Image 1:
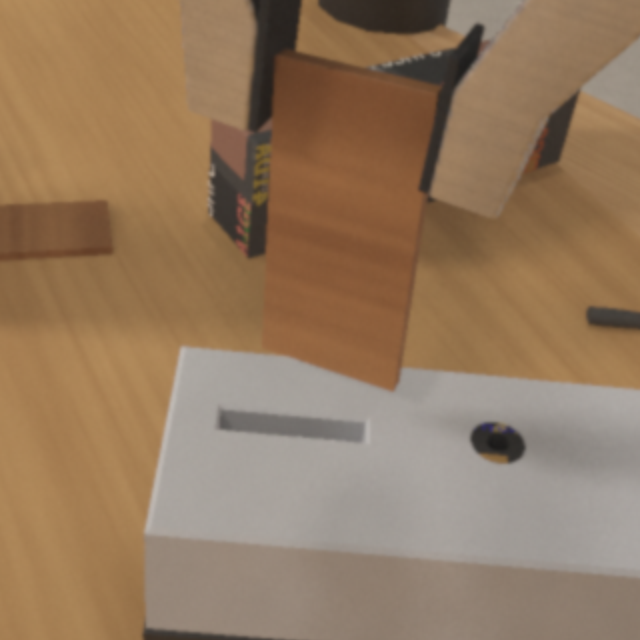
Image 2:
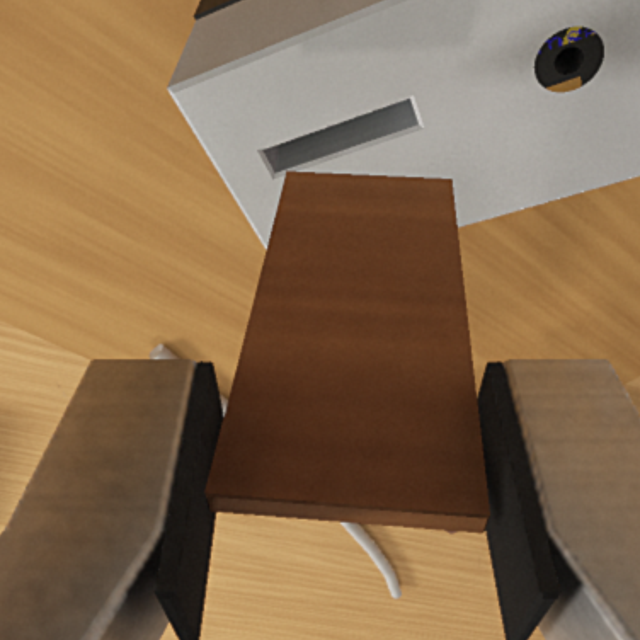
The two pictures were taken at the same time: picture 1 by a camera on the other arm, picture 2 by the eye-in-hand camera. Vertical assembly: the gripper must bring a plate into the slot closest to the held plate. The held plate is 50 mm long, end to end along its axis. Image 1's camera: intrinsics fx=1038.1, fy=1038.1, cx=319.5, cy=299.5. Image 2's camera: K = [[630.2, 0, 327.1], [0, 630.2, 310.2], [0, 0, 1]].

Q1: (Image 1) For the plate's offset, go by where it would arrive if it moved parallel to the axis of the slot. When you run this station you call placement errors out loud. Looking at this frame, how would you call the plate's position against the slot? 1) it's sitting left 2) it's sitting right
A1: 2

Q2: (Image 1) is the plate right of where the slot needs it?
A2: yes

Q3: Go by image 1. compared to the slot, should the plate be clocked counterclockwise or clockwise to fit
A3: counterclockwise

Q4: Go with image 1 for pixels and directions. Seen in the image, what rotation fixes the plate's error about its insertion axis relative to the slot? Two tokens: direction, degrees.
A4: anticlockwise 22

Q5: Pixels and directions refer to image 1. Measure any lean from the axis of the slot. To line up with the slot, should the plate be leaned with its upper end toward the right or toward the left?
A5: Its upper end should be leaned toward the right.

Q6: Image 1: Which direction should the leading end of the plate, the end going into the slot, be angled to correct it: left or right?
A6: left

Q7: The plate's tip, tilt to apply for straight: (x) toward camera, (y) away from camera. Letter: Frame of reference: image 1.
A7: y
